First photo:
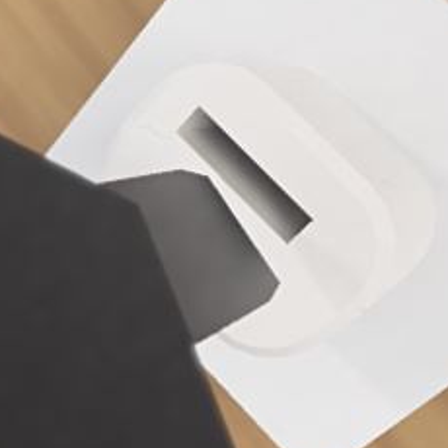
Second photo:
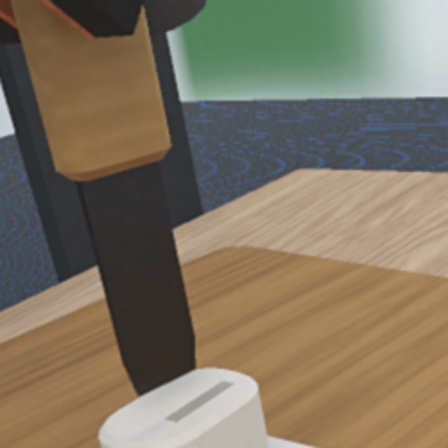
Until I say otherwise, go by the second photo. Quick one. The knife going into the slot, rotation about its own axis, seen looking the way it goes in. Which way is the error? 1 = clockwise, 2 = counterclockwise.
1

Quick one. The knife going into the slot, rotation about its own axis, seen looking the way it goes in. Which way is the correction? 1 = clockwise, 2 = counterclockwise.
2

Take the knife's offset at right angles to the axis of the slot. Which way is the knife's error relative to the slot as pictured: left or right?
Left

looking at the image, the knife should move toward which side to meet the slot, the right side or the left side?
the right side

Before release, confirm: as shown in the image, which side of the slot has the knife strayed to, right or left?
Left

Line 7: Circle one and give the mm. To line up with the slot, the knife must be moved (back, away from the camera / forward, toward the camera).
Back, away from the camera, 1.7 mm

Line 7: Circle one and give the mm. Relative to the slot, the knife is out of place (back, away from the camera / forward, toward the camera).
Forward, toward the camera, 1.7 mm
